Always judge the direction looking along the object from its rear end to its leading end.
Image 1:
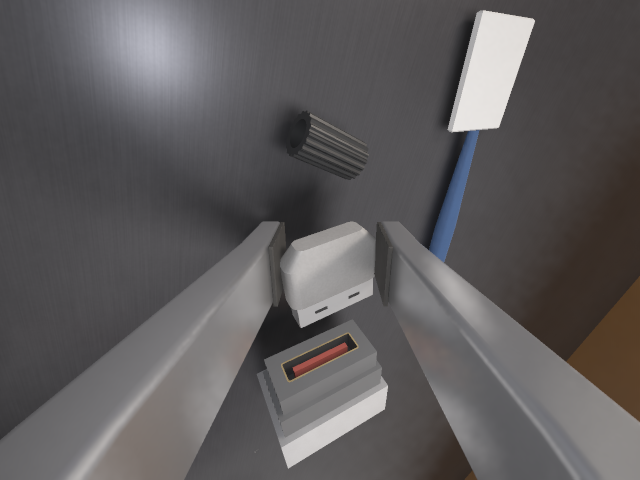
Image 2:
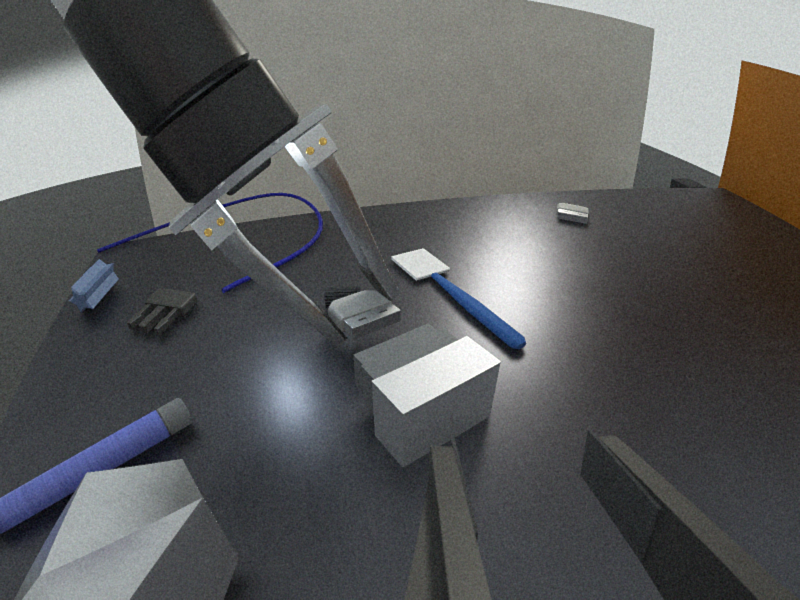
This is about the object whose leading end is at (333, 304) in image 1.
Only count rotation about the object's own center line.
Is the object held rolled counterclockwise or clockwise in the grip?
Counterclockwise
